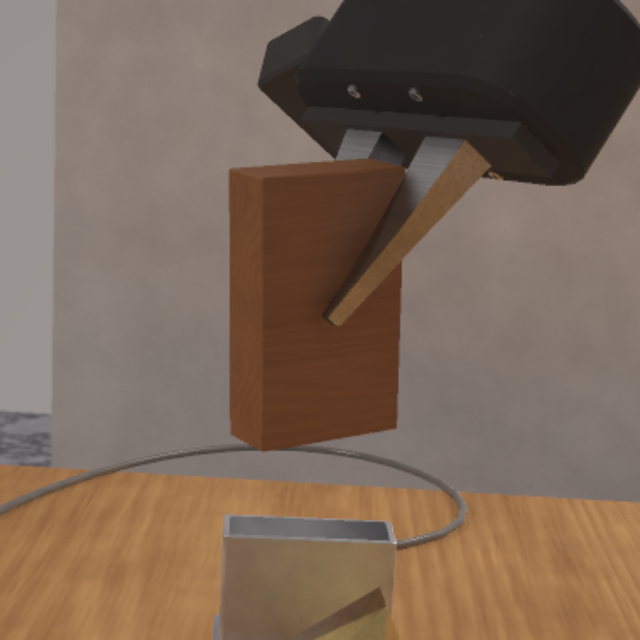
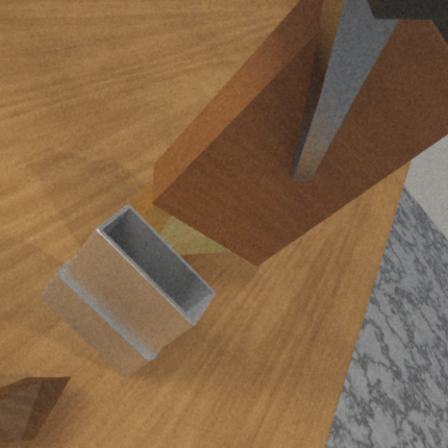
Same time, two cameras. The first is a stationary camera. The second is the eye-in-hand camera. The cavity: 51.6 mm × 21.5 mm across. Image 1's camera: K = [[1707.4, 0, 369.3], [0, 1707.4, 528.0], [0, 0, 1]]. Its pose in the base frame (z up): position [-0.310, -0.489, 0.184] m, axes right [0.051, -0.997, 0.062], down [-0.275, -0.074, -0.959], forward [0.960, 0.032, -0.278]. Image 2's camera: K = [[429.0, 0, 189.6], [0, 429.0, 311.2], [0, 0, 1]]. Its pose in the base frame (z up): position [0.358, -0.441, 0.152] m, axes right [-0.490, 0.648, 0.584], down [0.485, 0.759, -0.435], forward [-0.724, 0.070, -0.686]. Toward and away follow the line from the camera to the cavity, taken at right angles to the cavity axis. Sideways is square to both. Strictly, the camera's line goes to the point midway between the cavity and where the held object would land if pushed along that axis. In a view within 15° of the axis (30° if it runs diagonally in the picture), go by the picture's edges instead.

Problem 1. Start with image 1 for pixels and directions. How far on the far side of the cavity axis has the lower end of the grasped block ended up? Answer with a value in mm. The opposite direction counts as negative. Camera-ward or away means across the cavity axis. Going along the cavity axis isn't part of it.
0
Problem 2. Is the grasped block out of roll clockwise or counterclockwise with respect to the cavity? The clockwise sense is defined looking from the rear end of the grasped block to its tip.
counterclockwise
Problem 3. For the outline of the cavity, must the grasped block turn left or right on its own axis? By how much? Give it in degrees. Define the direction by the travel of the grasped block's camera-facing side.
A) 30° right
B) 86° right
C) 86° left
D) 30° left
D
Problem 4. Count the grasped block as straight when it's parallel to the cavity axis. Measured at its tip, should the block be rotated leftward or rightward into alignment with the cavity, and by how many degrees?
Leftward, 2°
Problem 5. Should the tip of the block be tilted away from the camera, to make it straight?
No
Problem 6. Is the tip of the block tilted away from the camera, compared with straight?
Yes
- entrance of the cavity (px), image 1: (309, 528)
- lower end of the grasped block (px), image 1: (314, 432)
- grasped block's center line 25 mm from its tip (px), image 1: (315, 356)
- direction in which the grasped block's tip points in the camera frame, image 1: [-0.02, 0.94, 0.35]
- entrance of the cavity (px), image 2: (160, 262)
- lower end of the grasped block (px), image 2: (207, 218)
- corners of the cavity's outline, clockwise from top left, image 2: (102, 229), (129, 208), (212, 292), (193, 320)
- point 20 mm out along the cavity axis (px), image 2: (188, 236)
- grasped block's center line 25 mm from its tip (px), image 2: (256, 175)
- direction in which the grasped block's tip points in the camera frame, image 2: [-0.64, 0.45, 0.62]
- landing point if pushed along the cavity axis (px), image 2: (160, 262)
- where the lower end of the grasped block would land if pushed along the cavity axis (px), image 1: (309, 528)
